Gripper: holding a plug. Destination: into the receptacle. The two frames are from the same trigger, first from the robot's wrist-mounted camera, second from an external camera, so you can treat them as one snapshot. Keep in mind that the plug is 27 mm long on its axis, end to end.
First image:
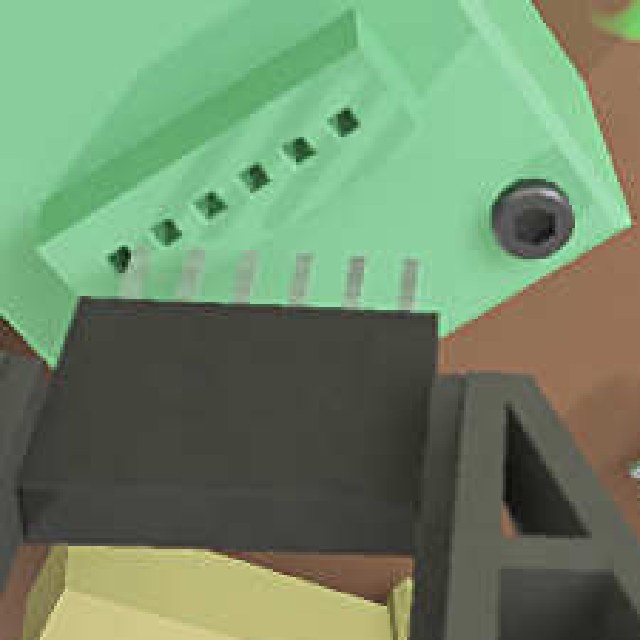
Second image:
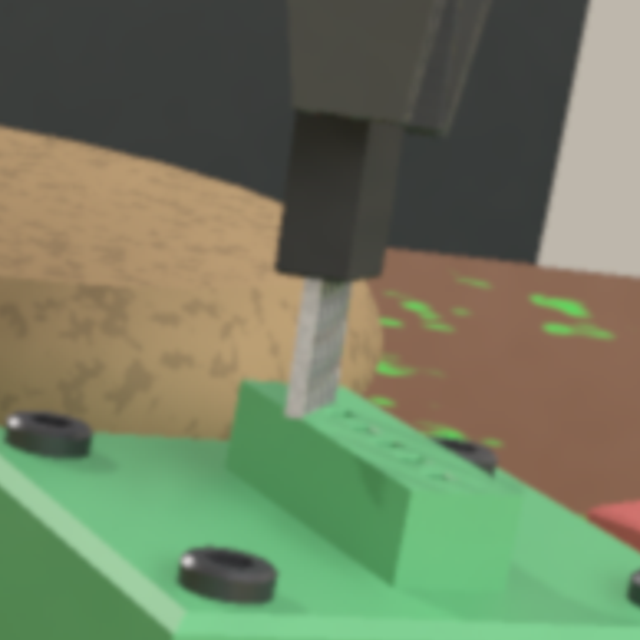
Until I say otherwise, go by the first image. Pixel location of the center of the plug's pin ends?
(278, 258)

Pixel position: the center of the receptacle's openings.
(232, 193)

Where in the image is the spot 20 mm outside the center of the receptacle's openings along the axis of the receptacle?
(234, 358)

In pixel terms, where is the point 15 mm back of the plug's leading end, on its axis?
(249, 393)

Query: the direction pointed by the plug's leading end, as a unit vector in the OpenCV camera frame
[-0.05, -0.61, 0.79]

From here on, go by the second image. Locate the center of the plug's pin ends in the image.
(311, 408)

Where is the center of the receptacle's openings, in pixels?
(375, 435)

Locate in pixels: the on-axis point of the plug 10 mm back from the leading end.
(333, 251)

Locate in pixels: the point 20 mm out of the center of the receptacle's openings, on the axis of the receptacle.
(433, 127)

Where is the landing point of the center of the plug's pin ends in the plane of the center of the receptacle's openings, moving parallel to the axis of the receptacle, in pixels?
(307, 431)

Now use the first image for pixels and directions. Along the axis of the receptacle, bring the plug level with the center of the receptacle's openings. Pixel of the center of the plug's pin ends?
(277, 247)

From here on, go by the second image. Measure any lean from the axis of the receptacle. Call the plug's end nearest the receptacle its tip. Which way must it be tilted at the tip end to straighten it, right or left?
left

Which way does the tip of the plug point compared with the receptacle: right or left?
Right

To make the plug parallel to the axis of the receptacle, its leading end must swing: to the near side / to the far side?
Far side

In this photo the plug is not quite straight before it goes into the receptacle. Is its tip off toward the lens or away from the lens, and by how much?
Toward the lens, 8.2°

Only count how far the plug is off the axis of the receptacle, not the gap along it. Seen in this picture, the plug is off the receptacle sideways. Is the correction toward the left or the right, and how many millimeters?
Toward the right, 4.3 mm

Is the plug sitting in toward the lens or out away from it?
in

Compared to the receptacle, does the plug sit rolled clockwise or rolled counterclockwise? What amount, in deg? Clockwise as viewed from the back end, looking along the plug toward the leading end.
33.9° clockwise
